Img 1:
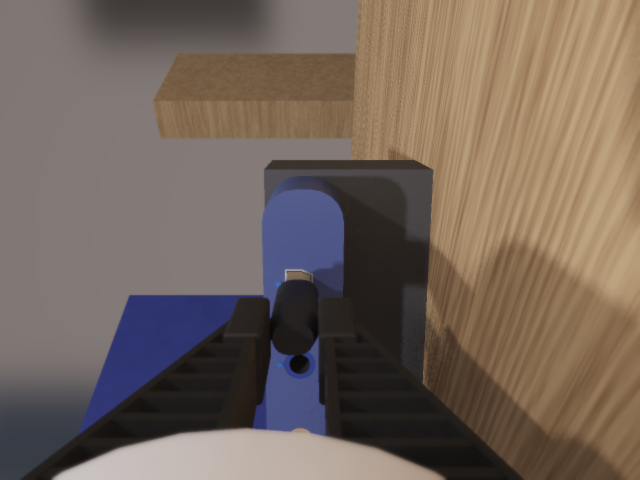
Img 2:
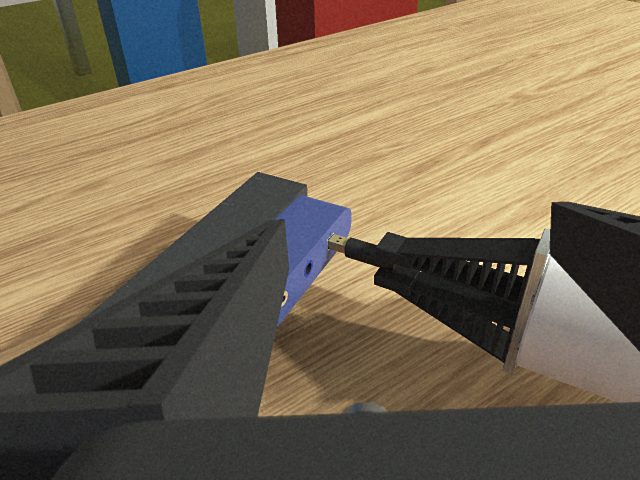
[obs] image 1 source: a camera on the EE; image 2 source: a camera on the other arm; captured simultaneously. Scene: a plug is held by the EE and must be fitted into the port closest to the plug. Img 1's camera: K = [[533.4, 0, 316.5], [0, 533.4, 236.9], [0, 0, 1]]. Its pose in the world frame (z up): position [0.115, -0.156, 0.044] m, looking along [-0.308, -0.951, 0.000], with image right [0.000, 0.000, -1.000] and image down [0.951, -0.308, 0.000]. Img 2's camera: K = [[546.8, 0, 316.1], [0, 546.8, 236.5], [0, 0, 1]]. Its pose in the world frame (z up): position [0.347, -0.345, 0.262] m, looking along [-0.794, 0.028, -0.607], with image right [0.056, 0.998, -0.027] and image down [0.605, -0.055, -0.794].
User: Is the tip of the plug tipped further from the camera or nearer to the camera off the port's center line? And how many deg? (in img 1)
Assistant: 0°
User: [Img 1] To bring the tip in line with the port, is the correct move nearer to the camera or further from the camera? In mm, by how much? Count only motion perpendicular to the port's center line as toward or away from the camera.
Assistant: 0.1 mm further
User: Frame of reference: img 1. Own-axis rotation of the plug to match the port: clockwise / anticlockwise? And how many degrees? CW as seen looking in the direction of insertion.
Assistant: 0°
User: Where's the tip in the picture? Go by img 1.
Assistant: [298, 283]
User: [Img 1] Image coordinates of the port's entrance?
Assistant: [299, 283]
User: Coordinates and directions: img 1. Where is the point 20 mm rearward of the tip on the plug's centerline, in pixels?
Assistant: [296, 305]
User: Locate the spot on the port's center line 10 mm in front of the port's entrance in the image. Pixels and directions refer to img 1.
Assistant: [298, 294]
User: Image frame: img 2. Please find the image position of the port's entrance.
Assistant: [330, 241]
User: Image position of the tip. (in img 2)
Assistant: [330, 241]
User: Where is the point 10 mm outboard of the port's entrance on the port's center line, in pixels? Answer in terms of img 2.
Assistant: [344, 246]
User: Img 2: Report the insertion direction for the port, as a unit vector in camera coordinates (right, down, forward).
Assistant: [-0.88, -0.27, 0.39]
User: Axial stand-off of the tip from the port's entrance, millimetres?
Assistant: 0.2 mm
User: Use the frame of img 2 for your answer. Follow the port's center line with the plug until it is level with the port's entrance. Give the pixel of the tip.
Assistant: [330, 241]
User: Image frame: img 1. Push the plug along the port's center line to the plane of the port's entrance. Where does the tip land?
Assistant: [298, 283]
